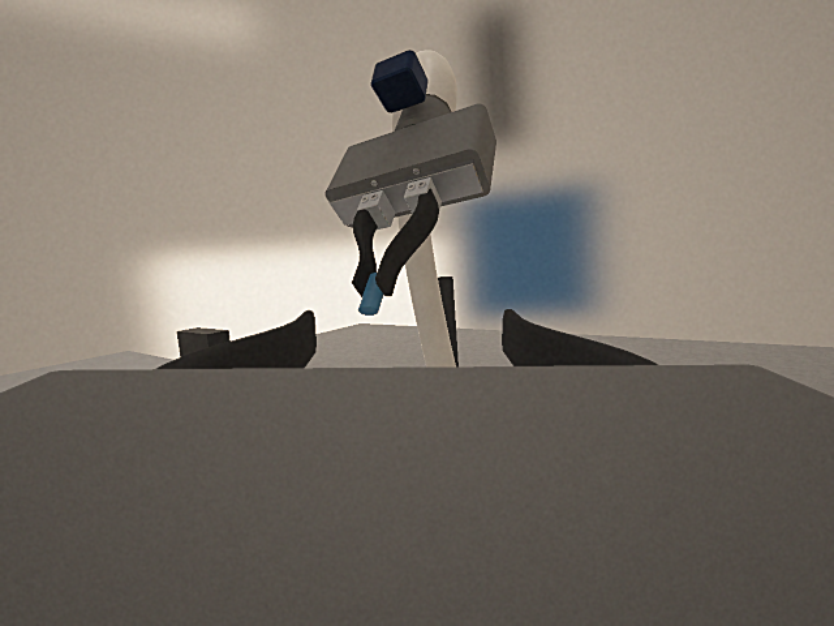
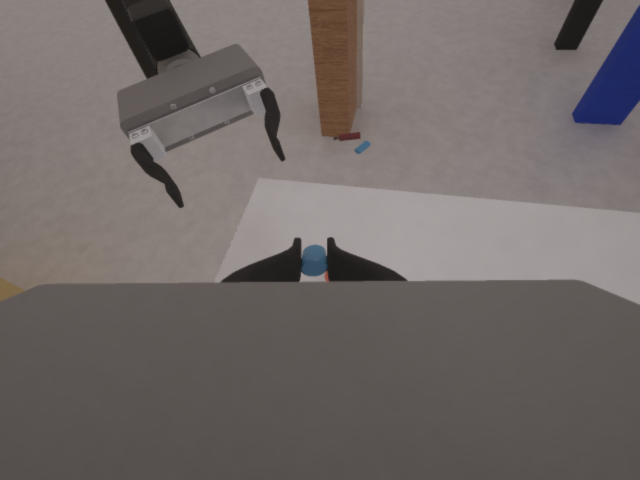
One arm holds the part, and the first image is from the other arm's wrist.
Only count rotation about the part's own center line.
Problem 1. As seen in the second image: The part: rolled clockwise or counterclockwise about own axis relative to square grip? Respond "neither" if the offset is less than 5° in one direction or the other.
Counterclockwise
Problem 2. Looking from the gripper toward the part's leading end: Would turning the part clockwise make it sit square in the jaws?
Yes
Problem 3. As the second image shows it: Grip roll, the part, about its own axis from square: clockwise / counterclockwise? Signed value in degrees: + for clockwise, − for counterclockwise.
-8
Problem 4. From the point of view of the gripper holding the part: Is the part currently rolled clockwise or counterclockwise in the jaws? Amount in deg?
Counterclockwise, 8°
